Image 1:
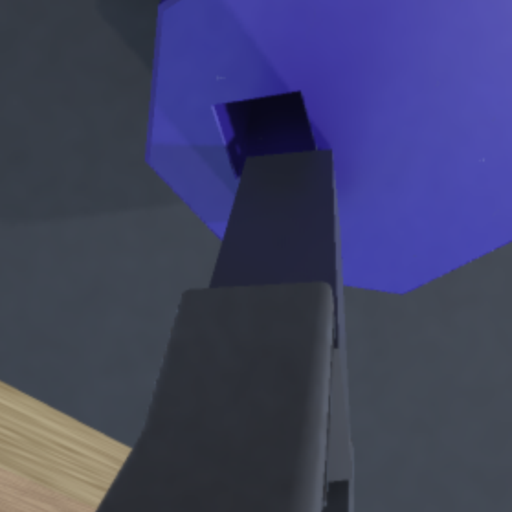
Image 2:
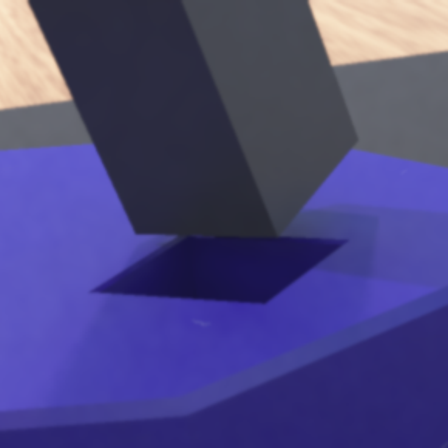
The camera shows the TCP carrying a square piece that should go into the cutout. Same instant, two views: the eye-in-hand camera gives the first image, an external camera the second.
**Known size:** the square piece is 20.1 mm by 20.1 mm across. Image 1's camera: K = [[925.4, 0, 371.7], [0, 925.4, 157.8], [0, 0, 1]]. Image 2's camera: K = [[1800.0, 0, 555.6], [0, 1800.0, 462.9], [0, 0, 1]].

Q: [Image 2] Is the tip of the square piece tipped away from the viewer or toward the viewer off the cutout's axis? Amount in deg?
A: Away, 12°
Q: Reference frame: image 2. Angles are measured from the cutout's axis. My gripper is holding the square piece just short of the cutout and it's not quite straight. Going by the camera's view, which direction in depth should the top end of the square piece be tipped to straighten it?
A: Away from the camera
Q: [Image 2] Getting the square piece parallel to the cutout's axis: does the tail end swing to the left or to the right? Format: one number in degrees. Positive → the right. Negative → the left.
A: 13
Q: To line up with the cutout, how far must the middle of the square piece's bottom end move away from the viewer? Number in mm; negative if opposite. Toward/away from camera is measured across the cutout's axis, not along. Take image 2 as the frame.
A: -14
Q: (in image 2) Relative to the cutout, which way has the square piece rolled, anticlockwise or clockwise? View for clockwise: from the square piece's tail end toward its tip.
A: Clockwise
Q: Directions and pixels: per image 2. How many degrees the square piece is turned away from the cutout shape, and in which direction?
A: 6° clockwise
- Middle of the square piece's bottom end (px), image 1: (294, 193)
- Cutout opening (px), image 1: (267, 136)
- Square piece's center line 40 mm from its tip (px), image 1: (287, 257)
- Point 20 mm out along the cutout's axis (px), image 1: (259, 185)
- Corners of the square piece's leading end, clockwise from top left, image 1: (246, 157), (332, 149), (340, 229), (257, 237)
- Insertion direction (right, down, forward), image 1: [0.00, -0.55, 0.84]
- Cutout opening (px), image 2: (223, 265)
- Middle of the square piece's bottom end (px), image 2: (248, 186)
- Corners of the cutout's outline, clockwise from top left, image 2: (94, 291), (187, 232), (344, 240), (263, 302)
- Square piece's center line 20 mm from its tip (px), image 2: (185, 34)
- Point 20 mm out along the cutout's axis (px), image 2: (197, 87)
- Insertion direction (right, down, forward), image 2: [0.06, 0.90, 0.43]
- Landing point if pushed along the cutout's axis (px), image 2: (253, 225)
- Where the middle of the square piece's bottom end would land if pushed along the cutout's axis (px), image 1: (295, 182)
